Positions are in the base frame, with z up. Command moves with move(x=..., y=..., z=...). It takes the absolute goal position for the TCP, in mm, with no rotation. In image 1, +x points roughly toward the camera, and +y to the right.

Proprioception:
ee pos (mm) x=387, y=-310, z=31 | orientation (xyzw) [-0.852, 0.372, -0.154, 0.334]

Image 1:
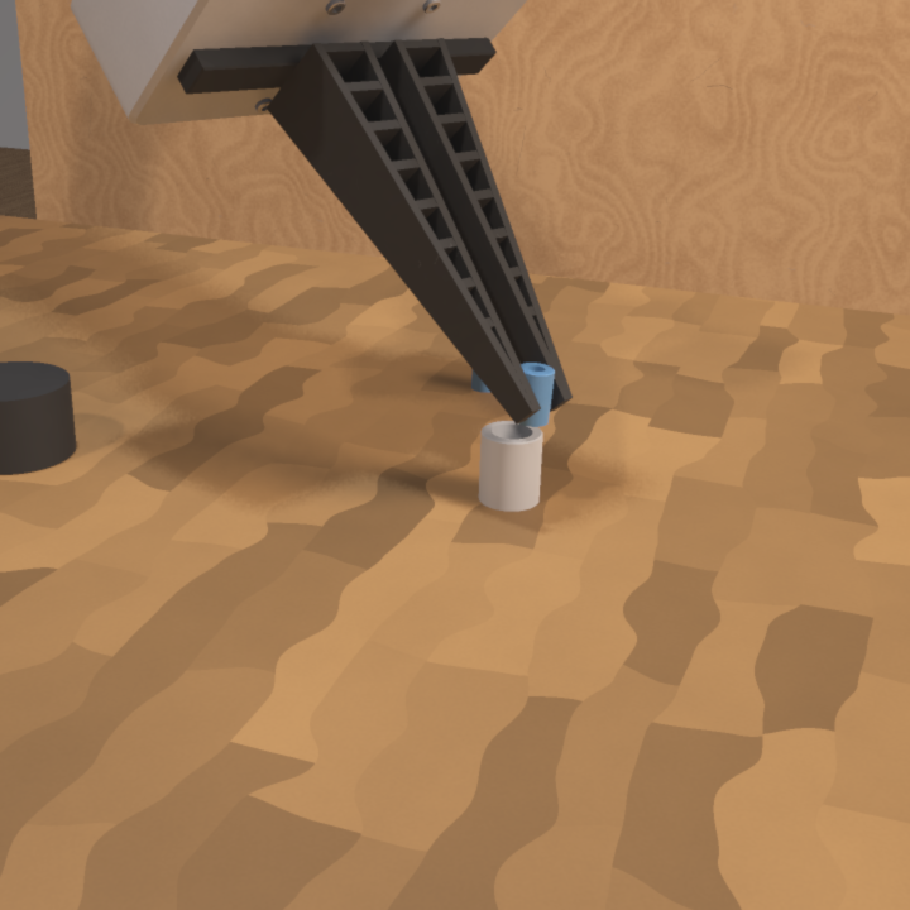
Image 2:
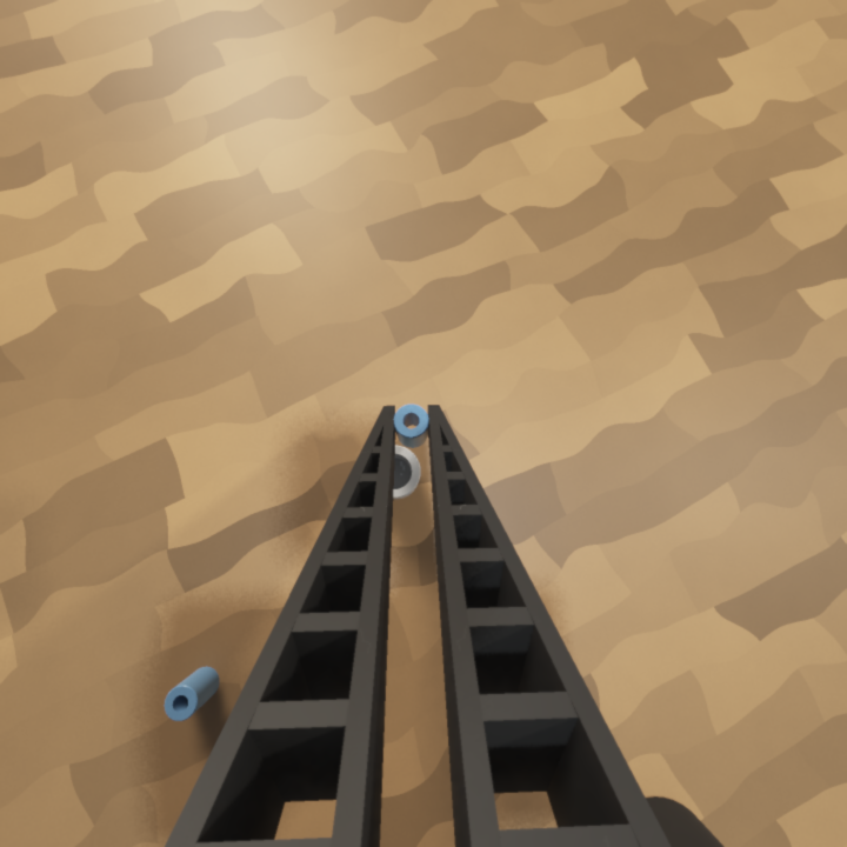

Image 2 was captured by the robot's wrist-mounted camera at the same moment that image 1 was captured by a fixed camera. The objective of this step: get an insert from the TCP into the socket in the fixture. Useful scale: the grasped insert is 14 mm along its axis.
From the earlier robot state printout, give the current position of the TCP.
x=387, y=-310, z=31
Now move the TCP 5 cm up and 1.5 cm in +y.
move(x=387, y=-295, z=81)
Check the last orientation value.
[-0.852, 0.372, -0.154, 0.334]
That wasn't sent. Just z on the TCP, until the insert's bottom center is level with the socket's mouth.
move(x=387, y=-310, z=23)
